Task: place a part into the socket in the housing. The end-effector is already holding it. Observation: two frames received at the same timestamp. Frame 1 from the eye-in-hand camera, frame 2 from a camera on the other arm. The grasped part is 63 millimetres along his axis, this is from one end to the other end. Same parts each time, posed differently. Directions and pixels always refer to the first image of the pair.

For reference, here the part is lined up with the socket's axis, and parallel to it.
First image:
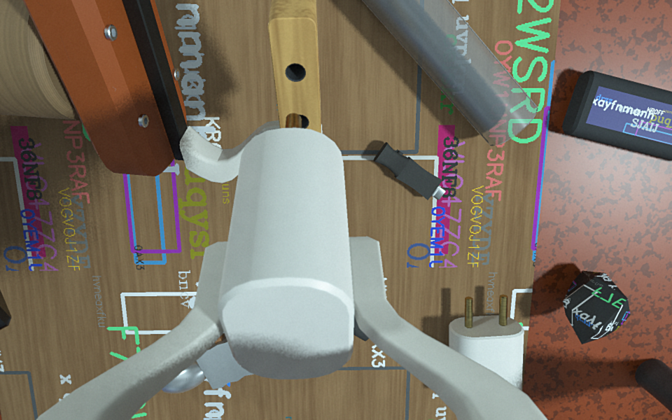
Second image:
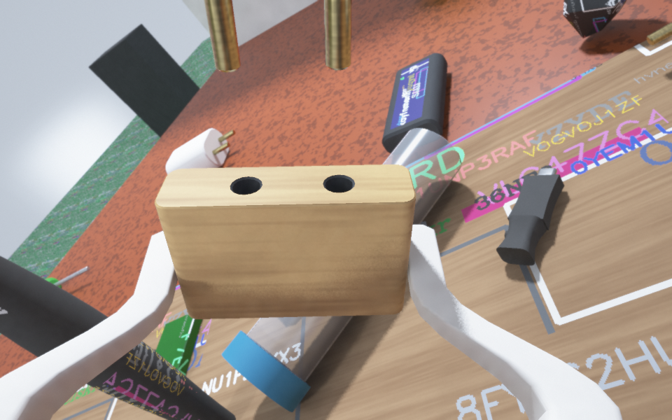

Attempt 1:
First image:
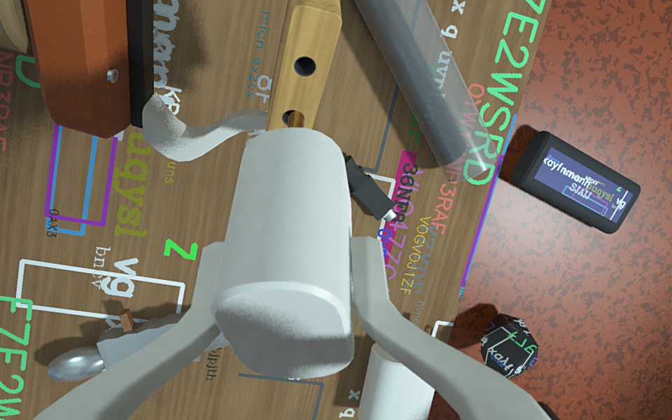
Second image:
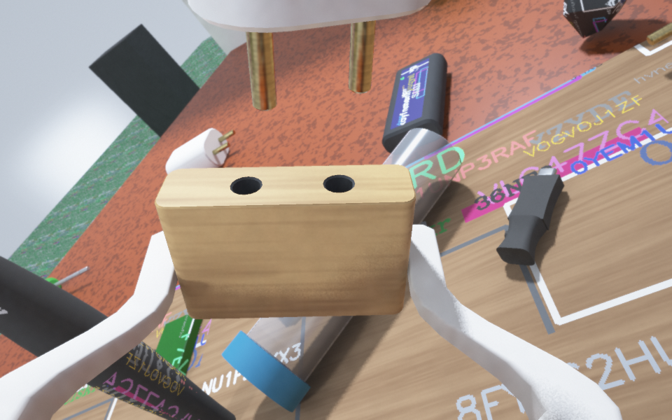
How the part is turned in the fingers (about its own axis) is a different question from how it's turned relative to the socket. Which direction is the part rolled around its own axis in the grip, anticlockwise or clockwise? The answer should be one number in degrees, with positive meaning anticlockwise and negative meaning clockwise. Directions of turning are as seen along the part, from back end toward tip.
6.7
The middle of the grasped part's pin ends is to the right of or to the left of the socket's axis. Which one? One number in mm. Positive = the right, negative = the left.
1.7
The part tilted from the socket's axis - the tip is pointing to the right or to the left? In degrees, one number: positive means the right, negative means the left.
2.3
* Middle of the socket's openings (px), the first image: [298, 93]
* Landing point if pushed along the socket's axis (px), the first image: [303, 108]
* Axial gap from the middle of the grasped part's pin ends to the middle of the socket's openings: 17.6 mm

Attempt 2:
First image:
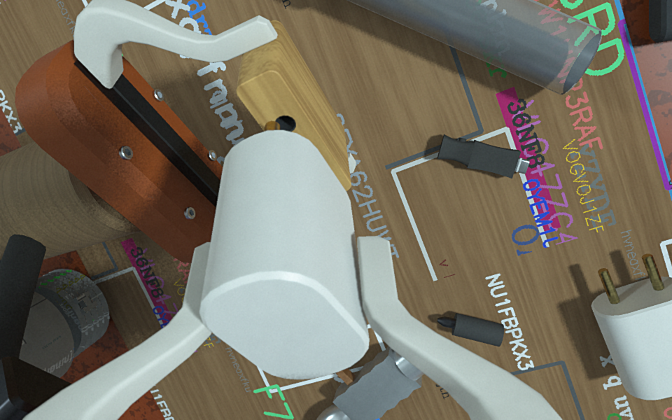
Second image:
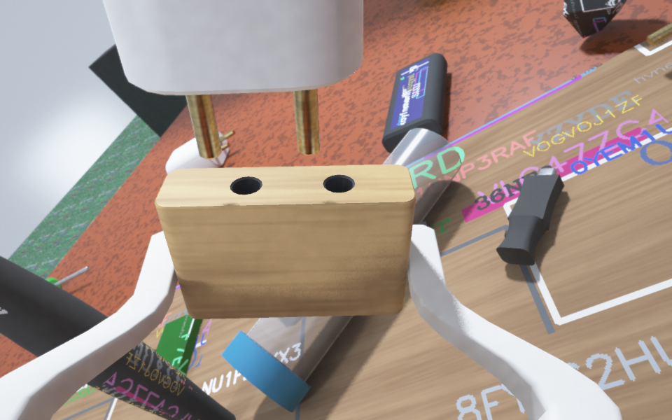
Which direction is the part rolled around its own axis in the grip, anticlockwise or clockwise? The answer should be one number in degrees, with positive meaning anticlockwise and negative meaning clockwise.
26.0
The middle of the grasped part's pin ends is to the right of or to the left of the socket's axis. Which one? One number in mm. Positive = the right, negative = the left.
-3.4
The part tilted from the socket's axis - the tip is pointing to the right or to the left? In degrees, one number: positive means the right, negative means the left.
-0.4
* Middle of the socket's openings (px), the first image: [300, 146]
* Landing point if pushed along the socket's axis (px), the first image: [289, 134]
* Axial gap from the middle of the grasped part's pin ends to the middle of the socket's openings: 7.9 mm

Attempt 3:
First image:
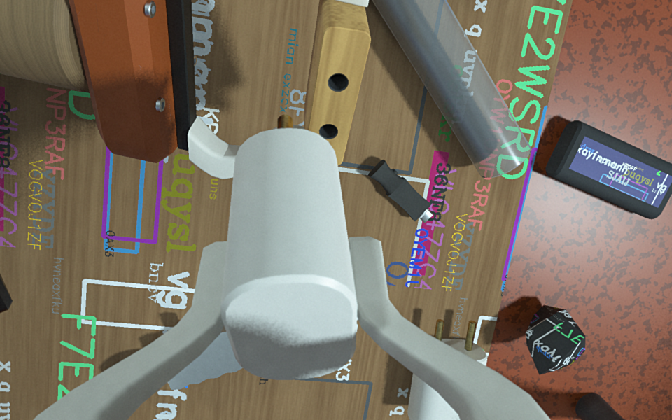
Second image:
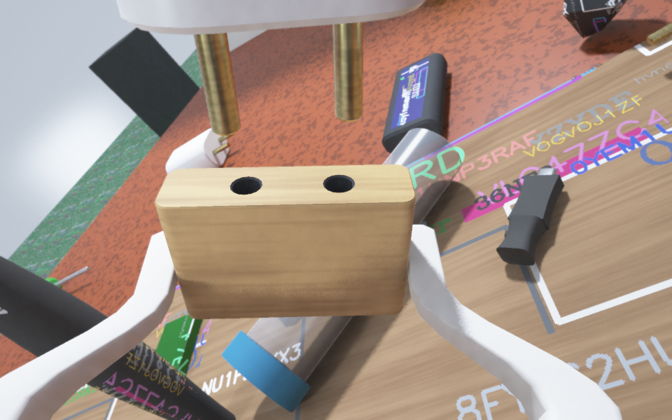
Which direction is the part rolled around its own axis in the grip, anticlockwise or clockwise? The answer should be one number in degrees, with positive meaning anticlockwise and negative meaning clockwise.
0.0
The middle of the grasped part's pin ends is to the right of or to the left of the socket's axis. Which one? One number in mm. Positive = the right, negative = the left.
-14.0
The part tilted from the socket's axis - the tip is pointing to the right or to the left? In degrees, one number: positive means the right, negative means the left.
-2.8
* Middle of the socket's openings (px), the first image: [333, 108]
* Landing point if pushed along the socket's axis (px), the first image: [290, 106]
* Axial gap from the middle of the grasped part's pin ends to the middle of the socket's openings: 21.0 mm

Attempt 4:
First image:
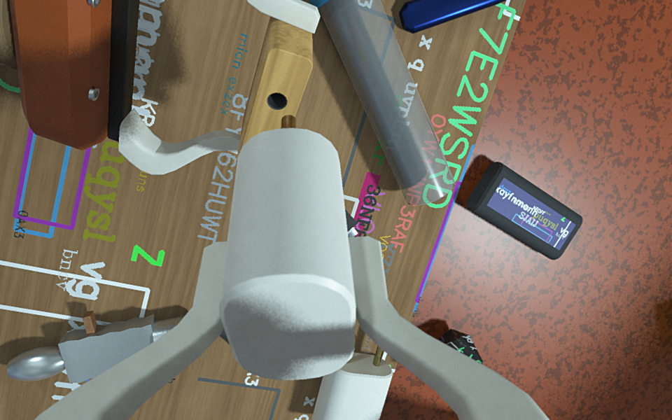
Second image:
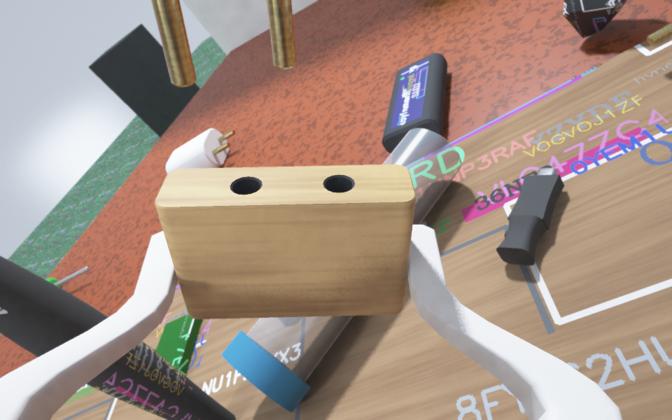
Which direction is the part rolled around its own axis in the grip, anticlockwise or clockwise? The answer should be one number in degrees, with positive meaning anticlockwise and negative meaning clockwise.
0.0
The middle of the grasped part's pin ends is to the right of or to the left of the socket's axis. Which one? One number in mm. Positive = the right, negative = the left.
7.3
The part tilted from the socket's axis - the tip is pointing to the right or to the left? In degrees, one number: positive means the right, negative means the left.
-1.2
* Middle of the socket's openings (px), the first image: [269, 124]
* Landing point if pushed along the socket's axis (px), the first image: [293, 106]
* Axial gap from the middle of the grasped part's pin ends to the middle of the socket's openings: 21.4 mm
